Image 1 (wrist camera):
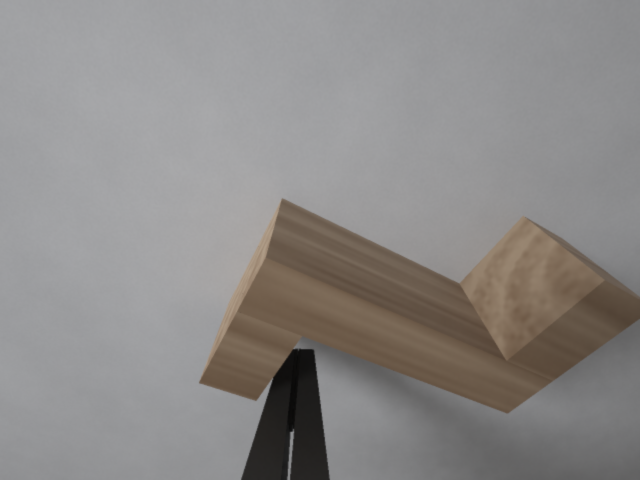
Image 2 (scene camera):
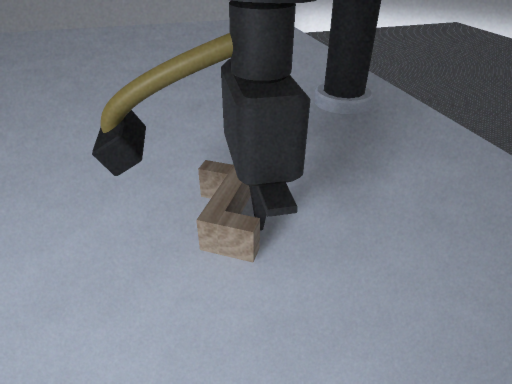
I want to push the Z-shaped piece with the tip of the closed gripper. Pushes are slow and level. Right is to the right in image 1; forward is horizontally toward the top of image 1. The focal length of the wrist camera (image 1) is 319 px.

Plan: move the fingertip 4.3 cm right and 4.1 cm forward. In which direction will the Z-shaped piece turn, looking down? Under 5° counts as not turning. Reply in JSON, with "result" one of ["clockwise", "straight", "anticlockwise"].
{"result": "clockwise"}

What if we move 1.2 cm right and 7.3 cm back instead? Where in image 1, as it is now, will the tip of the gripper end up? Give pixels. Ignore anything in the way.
[329, 458]
